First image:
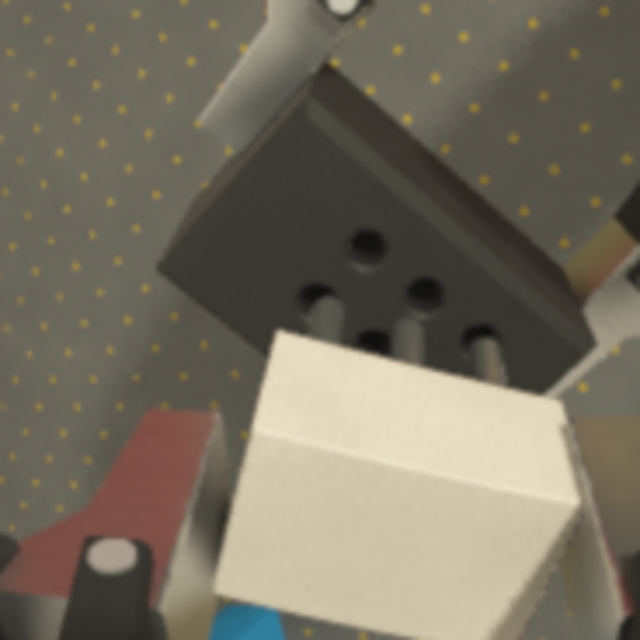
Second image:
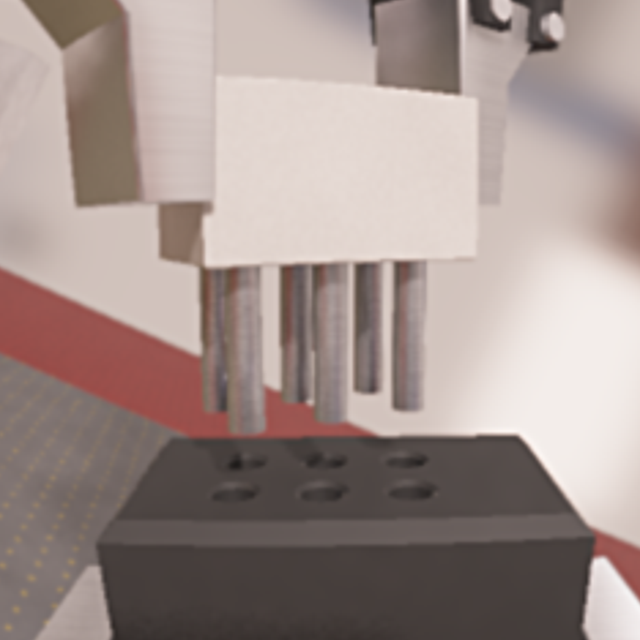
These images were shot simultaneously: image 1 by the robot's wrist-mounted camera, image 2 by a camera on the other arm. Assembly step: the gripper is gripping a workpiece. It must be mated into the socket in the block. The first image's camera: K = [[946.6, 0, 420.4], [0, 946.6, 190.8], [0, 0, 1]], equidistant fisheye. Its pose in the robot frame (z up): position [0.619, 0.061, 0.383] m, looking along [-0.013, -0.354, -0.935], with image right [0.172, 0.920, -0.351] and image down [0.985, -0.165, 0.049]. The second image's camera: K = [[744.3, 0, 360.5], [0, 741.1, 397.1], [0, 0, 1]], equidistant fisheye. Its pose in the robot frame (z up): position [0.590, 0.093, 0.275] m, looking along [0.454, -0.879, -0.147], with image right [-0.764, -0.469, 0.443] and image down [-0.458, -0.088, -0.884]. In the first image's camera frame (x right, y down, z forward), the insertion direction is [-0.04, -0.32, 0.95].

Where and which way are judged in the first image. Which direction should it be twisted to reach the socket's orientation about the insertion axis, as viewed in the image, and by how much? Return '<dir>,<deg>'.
clockwise,26.1
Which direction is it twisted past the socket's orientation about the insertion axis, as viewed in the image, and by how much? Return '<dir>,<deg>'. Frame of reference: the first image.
counterclockwise,26.1
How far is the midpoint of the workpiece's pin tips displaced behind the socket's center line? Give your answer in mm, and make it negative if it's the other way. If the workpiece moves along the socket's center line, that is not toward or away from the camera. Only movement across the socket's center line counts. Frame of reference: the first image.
2.7
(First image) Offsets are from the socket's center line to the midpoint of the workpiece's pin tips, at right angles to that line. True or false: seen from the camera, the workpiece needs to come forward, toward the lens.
True
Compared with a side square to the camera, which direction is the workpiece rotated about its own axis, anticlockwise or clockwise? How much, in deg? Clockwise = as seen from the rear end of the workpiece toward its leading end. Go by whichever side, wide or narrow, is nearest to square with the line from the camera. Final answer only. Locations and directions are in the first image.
Clockwise, 15.2°
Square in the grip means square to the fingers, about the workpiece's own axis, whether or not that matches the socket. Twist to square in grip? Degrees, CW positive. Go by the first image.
-15.4°
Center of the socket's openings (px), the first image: [399, 323]
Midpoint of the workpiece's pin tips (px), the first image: [395, 366]
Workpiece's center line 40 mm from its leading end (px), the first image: [393, 537]
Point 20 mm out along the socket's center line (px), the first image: [402, 387]
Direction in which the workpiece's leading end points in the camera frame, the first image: [-0.02, -0.33, 0.95]
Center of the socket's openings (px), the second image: [323, 474]
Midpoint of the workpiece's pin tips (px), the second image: [313, 408]
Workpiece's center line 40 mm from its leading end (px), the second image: [311, 122]
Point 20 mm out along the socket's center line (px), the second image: [320, 336]
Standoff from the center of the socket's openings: 9.2 mm
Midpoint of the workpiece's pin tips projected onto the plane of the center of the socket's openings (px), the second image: [314, 469]
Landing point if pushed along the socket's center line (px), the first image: [395, 338]
